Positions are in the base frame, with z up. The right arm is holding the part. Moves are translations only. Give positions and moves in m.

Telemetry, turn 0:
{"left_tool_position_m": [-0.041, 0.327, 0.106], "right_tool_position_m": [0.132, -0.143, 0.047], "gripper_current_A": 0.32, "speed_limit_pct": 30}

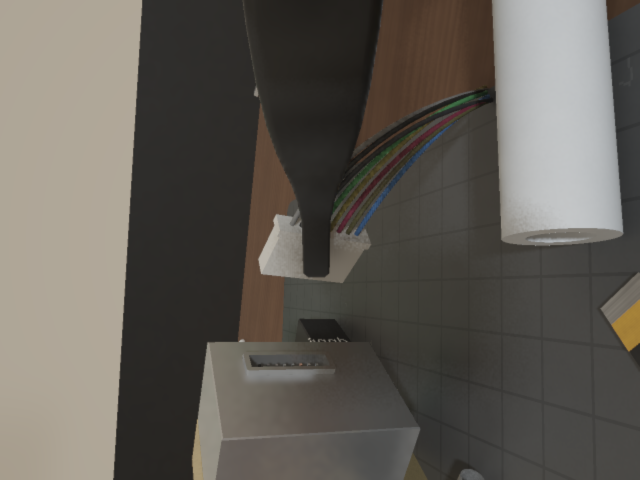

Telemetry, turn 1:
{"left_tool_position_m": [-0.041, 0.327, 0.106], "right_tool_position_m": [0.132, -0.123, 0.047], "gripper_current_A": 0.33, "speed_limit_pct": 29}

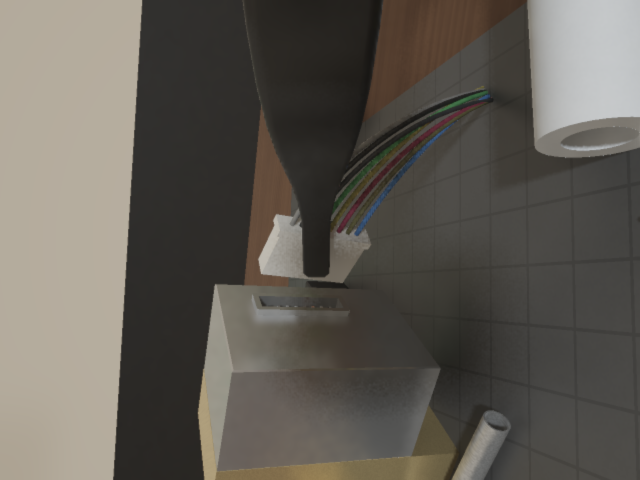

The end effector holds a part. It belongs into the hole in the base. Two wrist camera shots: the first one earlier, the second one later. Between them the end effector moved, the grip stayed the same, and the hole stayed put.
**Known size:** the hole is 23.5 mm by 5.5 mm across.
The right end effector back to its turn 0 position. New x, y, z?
[0.132, -0.143, 0.047]
